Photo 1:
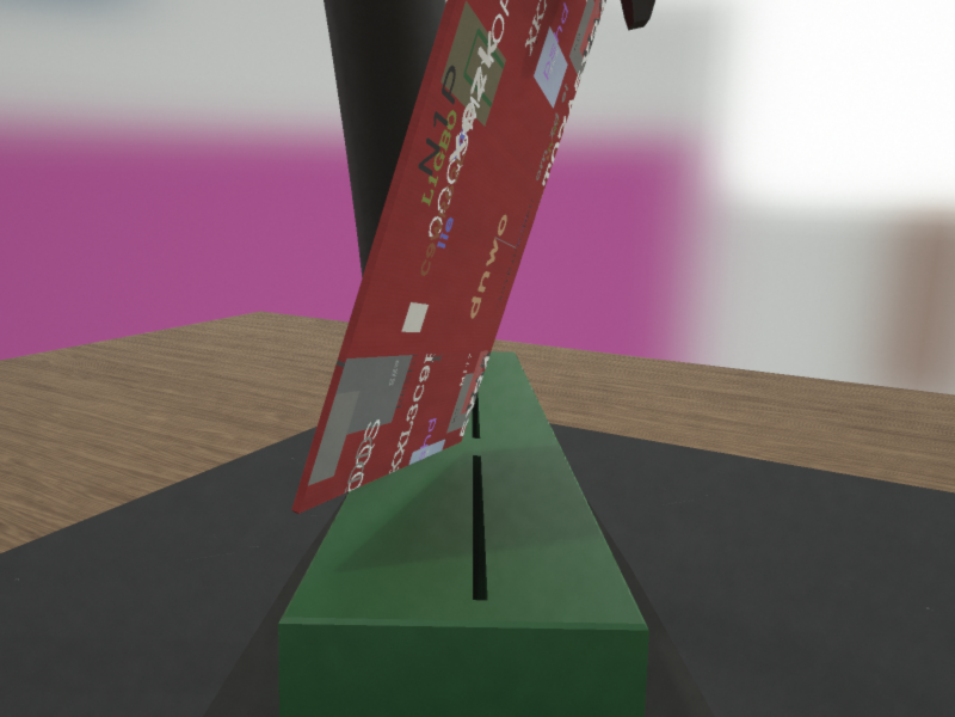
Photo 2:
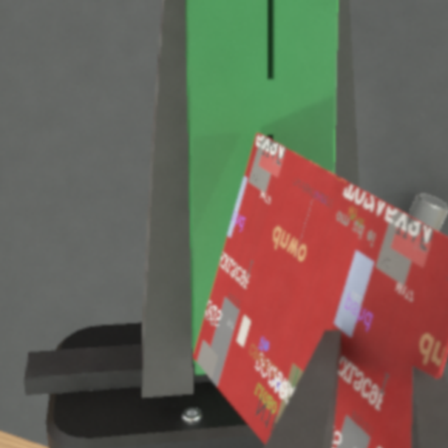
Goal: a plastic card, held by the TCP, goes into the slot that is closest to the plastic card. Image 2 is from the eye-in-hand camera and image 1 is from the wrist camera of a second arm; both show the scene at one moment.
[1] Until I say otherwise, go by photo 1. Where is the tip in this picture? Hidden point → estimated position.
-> (397, 468)
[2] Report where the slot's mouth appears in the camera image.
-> (478, 508)
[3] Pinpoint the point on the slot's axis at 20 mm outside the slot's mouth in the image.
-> (481, 355)
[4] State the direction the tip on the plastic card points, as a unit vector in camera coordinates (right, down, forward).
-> [-0.31, 0.94, 0.11]
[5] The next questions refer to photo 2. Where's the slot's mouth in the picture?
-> (270, 247)
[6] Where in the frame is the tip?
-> (225, 246)
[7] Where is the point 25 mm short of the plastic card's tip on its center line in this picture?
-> (269, 283)
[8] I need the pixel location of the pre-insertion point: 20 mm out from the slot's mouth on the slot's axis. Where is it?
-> (281, 278)
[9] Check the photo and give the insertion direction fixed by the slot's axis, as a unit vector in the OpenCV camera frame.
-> [-0.23, -0.28, 0.93]
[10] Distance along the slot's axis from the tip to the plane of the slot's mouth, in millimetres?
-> 4.4 mm
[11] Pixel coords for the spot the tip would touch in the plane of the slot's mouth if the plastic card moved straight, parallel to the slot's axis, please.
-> (224, 239)
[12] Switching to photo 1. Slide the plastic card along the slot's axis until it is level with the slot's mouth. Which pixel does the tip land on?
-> (397, 501)
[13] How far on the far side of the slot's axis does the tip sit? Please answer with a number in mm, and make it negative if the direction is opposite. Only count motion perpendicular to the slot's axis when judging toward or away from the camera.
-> 2.7
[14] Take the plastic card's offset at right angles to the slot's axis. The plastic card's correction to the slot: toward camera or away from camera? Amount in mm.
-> Toward camera, 2.7 mm.
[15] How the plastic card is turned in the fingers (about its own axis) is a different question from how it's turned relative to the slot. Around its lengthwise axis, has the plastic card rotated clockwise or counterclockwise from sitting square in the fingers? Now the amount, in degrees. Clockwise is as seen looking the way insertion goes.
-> clockwise, 17 deg
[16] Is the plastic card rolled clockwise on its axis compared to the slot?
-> yes
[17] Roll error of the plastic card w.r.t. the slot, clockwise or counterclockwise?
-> clockwise
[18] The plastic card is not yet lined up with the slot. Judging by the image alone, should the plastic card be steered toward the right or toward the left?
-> Toward the right
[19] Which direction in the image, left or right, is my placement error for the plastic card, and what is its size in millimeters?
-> Left, 10.6 mm
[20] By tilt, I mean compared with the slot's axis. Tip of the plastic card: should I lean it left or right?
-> Right.
